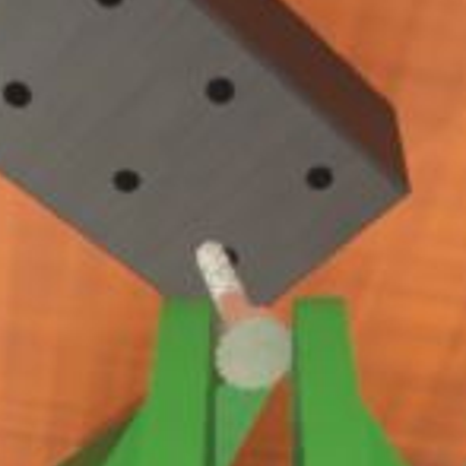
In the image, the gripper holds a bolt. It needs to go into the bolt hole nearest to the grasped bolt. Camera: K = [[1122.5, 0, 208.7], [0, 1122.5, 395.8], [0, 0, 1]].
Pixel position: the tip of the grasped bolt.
(210, 254)
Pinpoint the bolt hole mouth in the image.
(220, 90)
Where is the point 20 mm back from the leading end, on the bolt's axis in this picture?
(250, 342)
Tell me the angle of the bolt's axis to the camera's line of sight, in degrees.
25°
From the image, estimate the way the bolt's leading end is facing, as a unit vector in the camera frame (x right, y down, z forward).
[-0.18, -0.50, 0.85]
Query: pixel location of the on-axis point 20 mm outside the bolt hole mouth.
(217, 170)
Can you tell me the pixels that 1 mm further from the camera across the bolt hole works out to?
7.0
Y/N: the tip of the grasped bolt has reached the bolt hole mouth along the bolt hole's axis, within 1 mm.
no
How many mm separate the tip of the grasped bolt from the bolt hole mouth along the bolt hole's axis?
40.4 mm
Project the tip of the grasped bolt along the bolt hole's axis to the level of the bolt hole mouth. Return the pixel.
(217, 74)
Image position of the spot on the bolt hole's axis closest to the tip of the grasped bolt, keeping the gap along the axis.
(213, 273)
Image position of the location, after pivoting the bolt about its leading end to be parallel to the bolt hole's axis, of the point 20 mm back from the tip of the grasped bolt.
(204, 382)
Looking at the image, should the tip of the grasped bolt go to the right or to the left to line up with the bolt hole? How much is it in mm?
right, 0.4 mm
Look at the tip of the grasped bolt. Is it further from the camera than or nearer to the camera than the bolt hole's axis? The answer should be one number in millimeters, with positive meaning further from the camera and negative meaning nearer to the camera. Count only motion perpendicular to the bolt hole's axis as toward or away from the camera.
-2.4
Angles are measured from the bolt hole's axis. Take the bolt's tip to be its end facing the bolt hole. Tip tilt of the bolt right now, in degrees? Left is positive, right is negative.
+11°
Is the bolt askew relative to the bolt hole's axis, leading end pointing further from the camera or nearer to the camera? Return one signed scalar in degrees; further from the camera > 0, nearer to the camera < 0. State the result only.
+13
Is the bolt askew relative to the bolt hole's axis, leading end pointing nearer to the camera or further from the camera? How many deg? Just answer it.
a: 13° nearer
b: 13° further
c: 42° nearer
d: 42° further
b
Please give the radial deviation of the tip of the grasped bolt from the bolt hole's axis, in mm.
2.4 mm
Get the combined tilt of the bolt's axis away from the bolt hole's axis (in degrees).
17°
